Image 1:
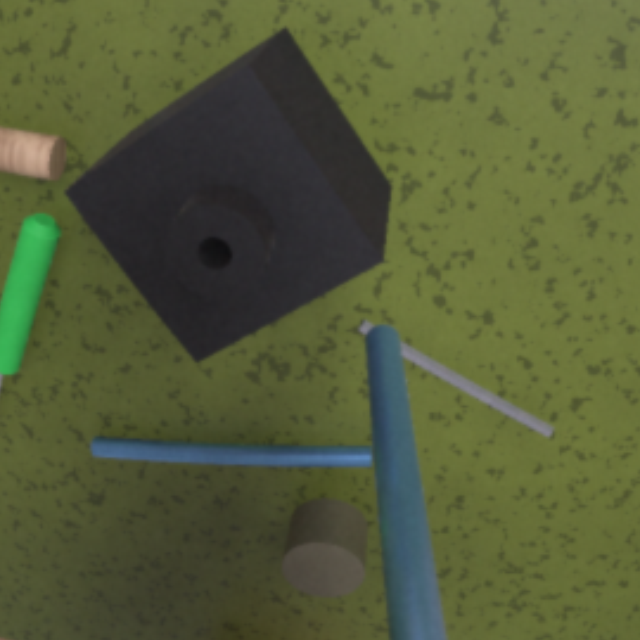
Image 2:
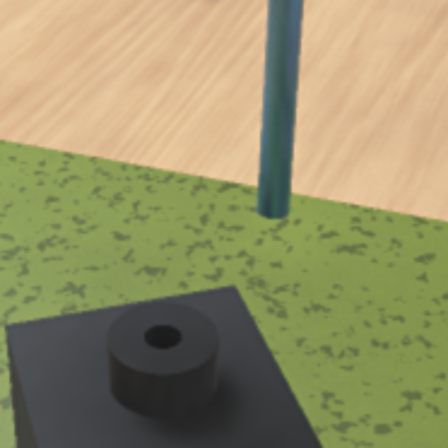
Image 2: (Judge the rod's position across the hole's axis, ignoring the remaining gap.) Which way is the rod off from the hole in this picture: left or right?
right
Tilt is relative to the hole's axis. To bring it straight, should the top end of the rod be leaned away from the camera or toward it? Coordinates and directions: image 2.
Lean it 6 degrees toward the camera.
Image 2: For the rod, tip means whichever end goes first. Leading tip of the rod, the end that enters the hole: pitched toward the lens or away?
Toward the lens
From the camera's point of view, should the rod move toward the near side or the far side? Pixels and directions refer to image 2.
Toward the near side.
